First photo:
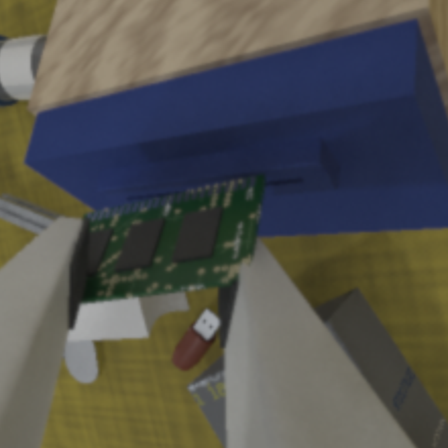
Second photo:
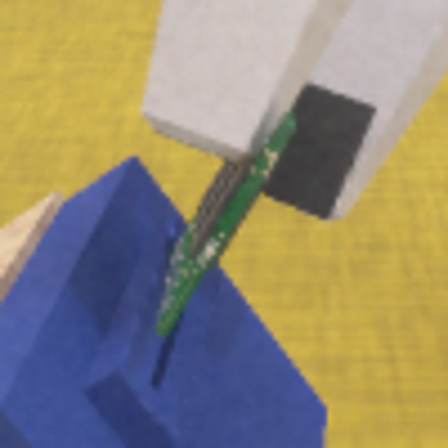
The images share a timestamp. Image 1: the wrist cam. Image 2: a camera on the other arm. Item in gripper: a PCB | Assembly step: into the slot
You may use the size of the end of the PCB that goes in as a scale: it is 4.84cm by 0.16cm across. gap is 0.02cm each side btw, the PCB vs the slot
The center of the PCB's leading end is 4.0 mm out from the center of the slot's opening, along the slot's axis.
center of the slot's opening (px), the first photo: (205, 190)
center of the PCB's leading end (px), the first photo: (168, 197)
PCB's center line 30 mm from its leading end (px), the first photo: (137, 289)
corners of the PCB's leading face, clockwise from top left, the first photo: (86, 212), (262, 173), (264, 179), (89, 217)
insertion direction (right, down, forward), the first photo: [0.19, -0.93, 0.31]
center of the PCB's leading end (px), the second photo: (170, 287)
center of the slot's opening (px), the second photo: (178, 315)
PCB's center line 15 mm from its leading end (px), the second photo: (224, 200)
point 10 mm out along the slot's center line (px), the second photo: (232, 281)
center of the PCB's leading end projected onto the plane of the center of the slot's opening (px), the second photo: (148, 302)
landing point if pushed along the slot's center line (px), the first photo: (170, 182)

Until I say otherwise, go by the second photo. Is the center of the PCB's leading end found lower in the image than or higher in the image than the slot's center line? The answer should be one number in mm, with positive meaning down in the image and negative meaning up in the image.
-4.0

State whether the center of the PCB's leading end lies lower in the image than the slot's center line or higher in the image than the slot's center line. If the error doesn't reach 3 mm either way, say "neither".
higher

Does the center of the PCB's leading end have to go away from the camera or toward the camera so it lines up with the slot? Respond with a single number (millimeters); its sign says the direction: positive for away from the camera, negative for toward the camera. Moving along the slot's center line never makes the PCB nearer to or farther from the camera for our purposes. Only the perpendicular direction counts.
7.8

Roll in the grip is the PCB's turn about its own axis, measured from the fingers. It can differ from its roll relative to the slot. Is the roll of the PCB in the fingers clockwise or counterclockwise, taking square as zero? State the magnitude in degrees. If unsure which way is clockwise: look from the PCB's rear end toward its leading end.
counterclockwise, 30°

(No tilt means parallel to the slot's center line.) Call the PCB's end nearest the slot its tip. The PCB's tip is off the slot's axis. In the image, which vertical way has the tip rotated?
Down

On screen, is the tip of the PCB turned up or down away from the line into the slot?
down

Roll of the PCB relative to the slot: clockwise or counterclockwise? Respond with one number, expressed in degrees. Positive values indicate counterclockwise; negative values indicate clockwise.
-2
